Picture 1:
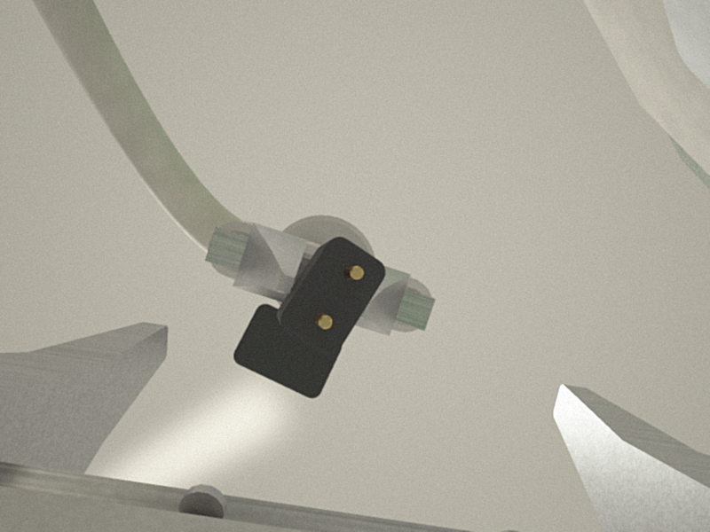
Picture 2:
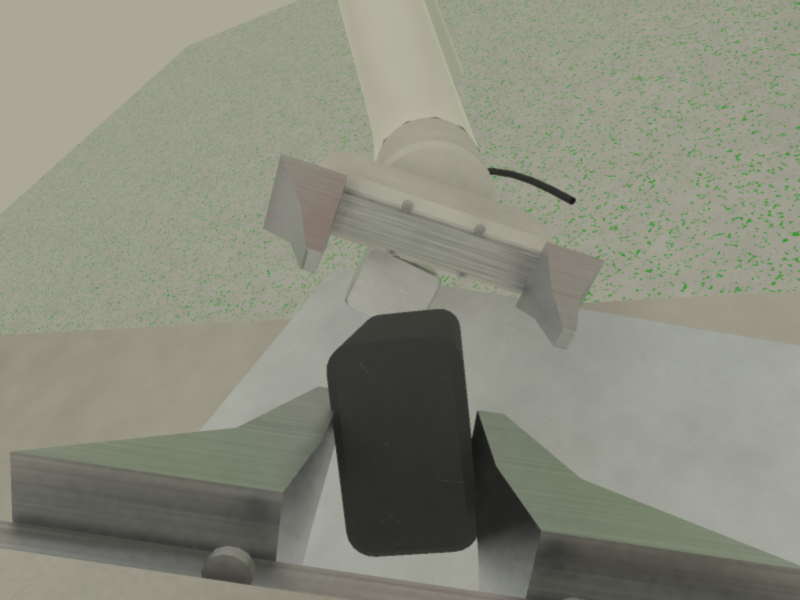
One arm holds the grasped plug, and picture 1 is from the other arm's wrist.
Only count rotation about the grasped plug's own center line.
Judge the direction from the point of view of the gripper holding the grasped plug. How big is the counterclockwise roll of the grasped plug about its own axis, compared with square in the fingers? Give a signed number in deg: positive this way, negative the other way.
15
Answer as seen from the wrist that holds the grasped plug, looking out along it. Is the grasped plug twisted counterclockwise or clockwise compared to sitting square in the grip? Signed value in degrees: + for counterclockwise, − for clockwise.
15
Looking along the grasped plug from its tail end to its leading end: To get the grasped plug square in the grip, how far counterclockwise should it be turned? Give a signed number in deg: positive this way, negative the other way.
-15
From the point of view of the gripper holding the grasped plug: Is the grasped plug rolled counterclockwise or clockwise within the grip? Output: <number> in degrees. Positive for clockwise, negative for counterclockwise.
-15
